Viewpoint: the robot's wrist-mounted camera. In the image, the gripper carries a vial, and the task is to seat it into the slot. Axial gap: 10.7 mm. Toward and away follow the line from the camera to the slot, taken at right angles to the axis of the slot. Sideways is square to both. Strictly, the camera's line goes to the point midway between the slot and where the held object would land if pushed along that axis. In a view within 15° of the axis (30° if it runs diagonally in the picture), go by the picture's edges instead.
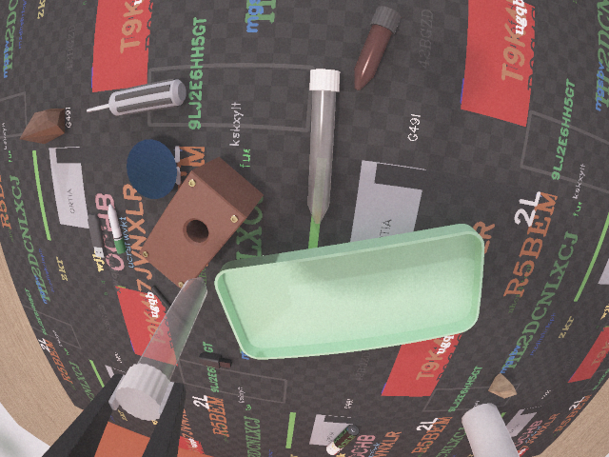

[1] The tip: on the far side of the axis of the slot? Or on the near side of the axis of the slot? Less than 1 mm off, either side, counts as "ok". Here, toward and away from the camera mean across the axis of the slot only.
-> far side

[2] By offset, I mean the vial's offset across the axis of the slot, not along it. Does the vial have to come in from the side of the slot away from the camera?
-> Yes

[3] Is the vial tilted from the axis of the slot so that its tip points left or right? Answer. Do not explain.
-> left

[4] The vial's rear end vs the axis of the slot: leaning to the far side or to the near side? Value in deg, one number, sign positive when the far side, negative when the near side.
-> -9

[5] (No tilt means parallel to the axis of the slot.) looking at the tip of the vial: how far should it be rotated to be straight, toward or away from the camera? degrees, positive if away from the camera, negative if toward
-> -9°
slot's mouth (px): (196,232)
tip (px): (200,279)
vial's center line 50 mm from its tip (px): (178,321)
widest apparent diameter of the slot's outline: 25 px
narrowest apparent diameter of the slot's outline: 20 px
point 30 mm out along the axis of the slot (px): (176,252)
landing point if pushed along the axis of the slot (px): (206,271)
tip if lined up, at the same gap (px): (189,239)
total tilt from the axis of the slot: 10°
